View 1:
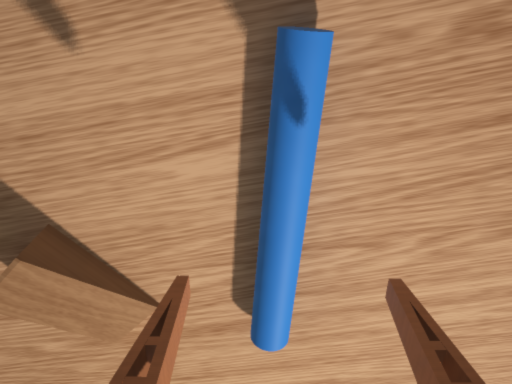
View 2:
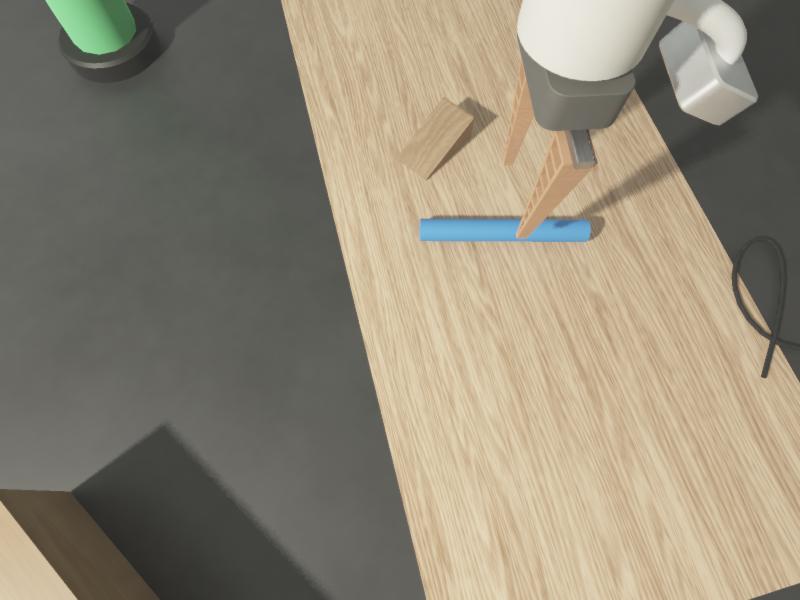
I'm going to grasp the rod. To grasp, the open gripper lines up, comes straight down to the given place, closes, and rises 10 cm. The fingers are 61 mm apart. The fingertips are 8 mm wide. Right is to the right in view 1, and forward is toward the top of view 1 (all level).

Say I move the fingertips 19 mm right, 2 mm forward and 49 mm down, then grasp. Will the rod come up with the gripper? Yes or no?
Yes

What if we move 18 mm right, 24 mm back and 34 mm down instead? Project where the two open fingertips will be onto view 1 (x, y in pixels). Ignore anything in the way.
(252, 280) and (400, 282)

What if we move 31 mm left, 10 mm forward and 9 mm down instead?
(97, 240) and (286, 242)

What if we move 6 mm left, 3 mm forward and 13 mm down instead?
(178, 252) and (360, 254)

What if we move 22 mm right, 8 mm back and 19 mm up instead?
(258, 354) and (480, 358)

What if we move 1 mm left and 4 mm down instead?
(188, 276) and (379, 279)

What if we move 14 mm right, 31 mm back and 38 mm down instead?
(242, 286) and (385, 288)
